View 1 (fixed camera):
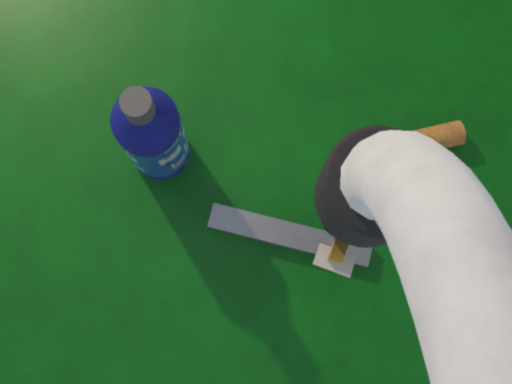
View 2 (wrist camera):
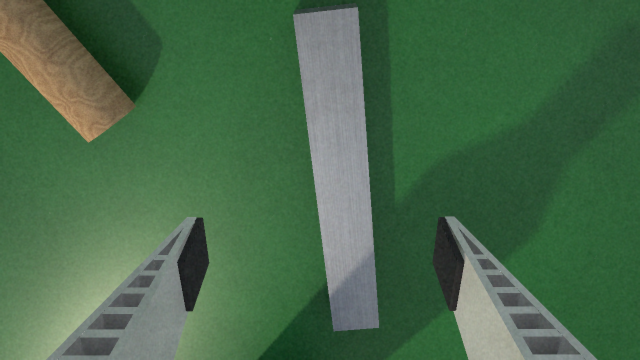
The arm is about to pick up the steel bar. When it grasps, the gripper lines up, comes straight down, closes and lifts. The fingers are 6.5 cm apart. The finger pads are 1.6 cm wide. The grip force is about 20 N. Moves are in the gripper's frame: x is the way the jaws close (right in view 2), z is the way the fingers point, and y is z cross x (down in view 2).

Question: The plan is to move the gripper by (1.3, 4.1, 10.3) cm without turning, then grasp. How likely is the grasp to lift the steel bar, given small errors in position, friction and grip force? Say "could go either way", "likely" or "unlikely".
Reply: likely

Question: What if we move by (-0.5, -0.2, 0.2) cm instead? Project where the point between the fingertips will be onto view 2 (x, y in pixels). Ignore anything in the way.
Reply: (304, 231)

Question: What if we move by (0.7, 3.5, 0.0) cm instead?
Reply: (342, 330)

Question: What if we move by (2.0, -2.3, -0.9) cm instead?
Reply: (400, 184)

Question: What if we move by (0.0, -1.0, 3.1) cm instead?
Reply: (320, 162)

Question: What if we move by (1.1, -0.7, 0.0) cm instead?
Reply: (361, 219)

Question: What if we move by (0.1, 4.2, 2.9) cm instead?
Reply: (324, 288)

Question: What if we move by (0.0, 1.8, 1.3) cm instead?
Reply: (320, 261)

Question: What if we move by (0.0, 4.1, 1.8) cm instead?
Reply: (320, 305)
